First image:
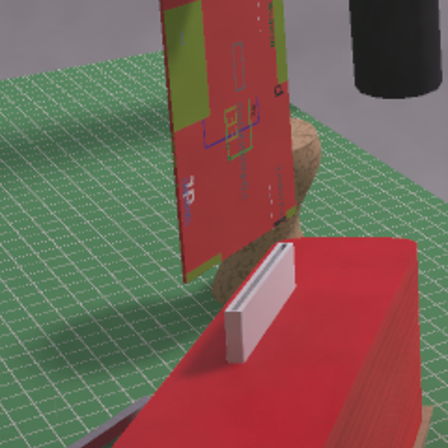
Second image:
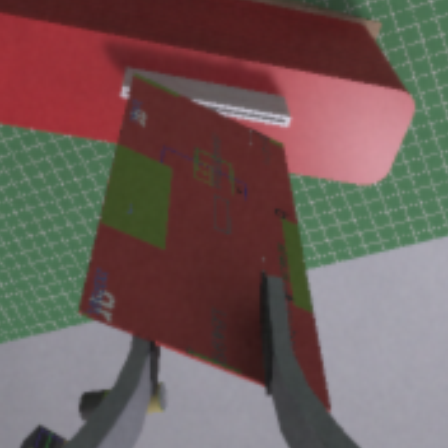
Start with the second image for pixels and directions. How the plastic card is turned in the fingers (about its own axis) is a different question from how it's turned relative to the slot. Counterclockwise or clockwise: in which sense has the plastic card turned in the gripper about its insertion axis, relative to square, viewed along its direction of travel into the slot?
Clockwise
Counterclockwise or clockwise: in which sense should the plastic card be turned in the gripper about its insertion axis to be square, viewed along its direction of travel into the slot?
Counterclockwise
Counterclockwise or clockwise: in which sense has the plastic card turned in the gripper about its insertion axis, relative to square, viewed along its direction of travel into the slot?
Clockwise
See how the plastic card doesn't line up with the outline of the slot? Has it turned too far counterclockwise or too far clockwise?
clockwise
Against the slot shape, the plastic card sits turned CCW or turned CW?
CW
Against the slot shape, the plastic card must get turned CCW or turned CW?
CCW
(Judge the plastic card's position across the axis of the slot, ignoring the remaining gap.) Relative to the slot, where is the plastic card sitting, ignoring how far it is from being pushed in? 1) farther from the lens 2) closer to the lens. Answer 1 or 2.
2
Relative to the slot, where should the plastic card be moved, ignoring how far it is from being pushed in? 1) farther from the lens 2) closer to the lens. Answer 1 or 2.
1
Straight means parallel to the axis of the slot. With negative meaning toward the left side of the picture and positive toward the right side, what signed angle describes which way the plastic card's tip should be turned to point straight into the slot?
-2.8°
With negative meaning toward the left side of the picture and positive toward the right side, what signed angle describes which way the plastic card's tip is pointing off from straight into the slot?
+2.8°
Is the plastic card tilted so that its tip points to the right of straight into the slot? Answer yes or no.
yes
